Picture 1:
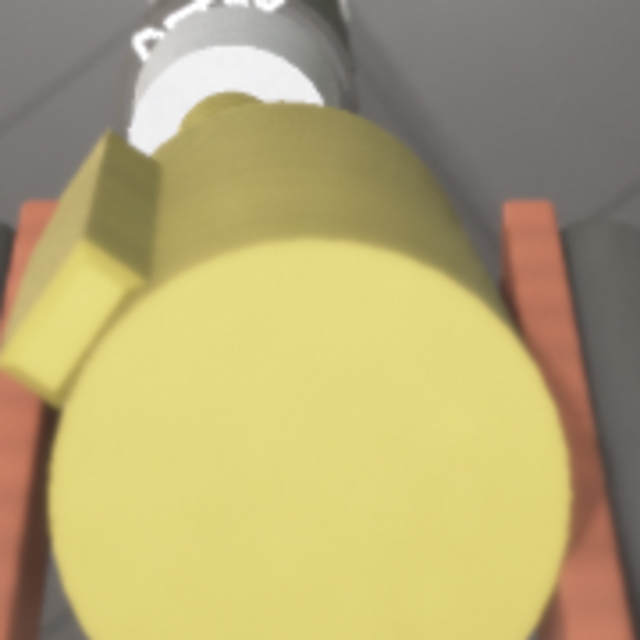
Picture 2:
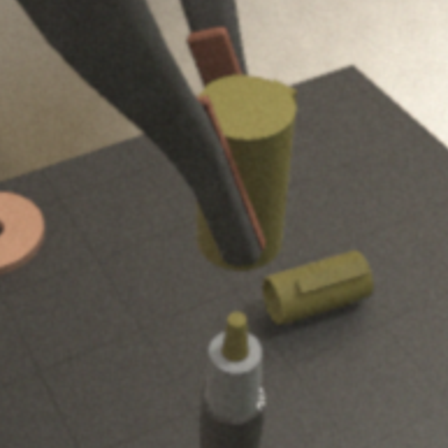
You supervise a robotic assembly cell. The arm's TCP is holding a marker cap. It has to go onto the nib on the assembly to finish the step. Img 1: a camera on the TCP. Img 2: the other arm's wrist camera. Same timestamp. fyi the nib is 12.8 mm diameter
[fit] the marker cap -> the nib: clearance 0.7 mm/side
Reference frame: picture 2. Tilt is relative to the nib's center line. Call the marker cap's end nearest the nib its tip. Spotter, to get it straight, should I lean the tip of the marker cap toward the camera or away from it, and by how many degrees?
Toward the camera, 2°
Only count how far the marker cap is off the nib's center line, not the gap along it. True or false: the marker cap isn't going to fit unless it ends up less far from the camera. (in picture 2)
False
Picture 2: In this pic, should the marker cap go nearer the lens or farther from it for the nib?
Farther
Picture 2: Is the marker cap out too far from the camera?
No
